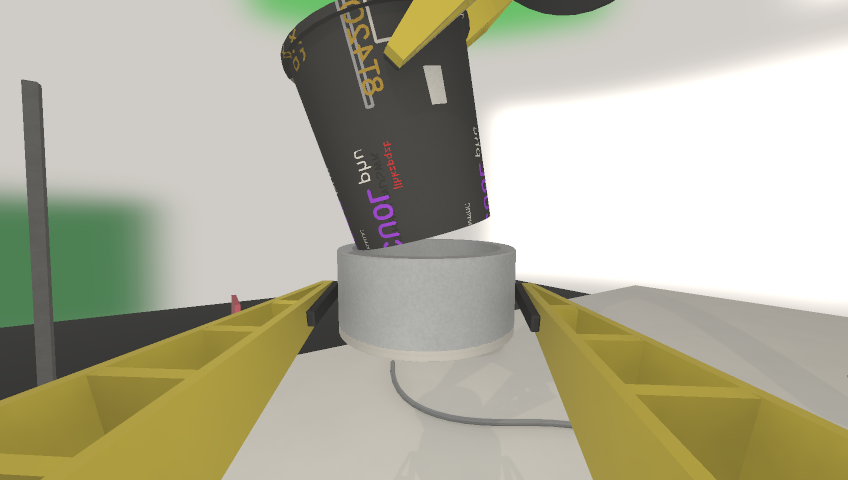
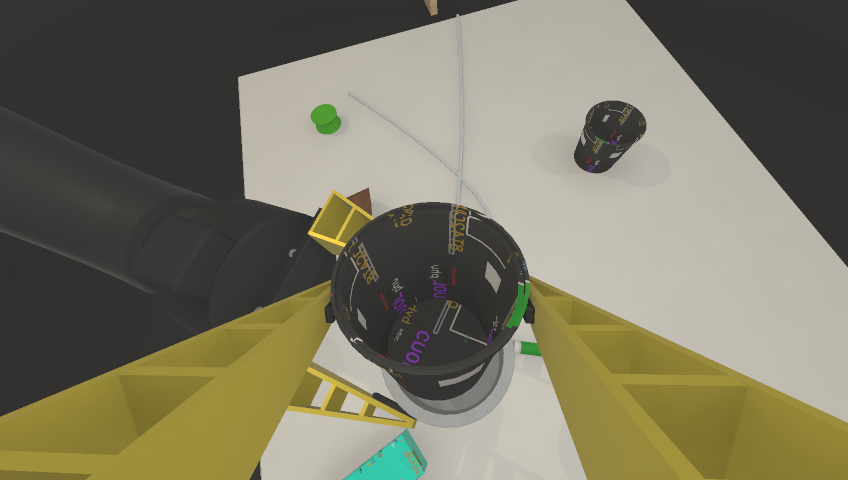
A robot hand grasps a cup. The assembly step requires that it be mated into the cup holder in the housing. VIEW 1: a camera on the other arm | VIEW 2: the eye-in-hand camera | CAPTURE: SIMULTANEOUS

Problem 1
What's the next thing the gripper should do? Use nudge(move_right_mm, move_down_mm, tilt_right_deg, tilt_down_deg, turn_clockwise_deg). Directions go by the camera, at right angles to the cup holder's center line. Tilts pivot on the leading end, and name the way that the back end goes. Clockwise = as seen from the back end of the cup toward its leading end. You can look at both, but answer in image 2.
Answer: nudge(3.1, 2.0, -3, 14, 0)
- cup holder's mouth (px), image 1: [426, 246]
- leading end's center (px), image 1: [423, 230]
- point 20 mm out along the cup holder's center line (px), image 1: [426, 181]
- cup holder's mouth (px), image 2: [445, 350]
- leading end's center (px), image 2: [436, 344]
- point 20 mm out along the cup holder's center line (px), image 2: [441, 345]
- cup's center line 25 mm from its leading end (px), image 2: [433, 317]
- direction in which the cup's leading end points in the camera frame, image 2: [0.08, 0.61, 0.79]
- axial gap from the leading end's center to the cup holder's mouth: 5.1 mm
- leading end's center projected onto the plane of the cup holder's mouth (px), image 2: [438, 345]
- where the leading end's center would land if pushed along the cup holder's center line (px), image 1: [423, 247]
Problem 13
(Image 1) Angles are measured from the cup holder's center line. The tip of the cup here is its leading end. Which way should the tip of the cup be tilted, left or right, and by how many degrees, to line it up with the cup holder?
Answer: Left, 14.1 degrees
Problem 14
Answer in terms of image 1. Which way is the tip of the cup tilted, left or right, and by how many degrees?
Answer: Right, 14.1 degrees
